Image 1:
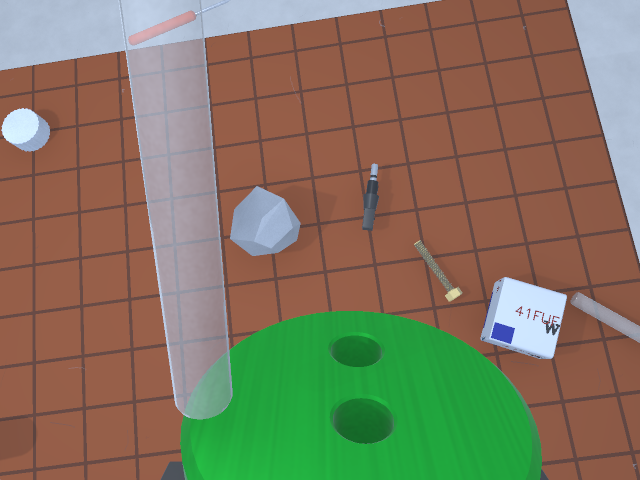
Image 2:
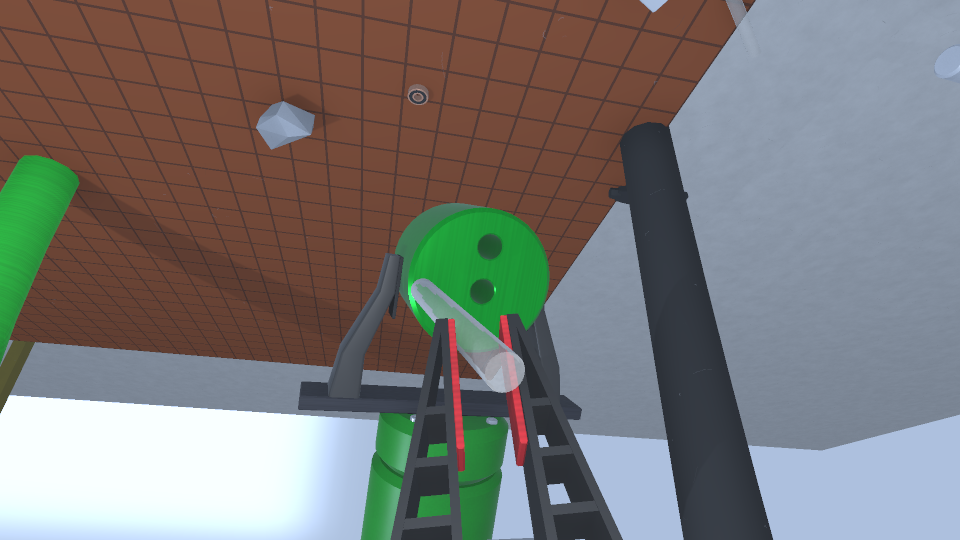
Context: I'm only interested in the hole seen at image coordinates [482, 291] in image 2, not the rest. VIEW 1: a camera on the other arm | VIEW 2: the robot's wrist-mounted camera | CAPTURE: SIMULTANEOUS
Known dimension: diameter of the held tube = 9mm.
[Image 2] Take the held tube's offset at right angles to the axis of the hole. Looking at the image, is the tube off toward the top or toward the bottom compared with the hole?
It's off toward the top of the image.
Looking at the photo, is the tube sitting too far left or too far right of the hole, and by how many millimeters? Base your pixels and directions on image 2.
Too far left, 26 mm
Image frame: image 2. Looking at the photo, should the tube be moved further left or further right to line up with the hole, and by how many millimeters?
Further right, 26 mm
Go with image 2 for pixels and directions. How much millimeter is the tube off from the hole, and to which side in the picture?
26 mm to the left
